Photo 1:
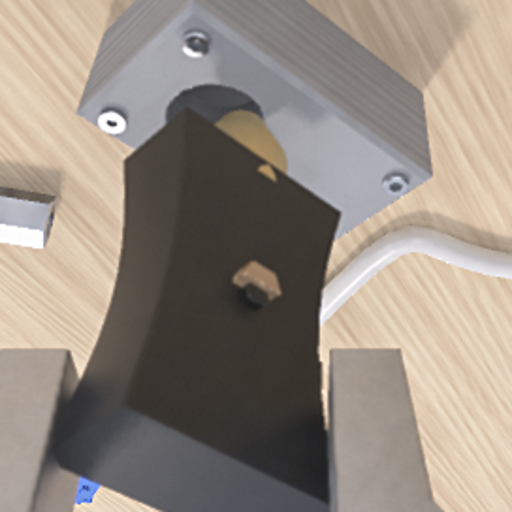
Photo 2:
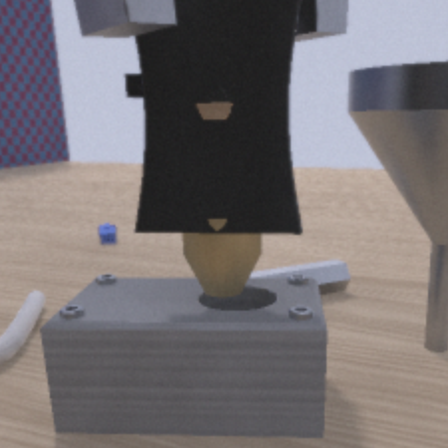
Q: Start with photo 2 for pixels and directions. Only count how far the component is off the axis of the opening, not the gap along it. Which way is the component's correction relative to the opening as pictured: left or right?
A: Right
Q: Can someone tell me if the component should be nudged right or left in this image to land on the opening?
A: It should be nudged right.
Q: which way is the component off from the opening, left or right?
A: left
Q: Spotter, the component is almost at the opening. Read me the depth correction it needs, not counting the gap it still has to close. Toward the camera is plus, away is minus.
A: -5 mm
